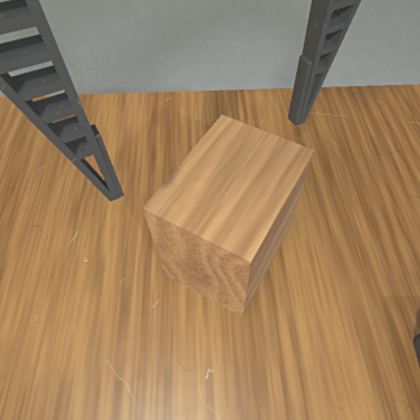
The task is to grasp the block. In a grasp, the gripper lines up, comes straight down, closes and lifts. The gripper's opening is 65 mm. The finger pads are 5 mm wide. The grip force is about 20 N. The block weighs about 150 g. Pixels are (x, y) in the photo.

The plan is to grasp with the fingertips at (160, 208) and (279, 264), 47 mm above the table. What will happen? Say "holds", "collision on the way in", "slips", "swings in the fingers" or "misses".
holds
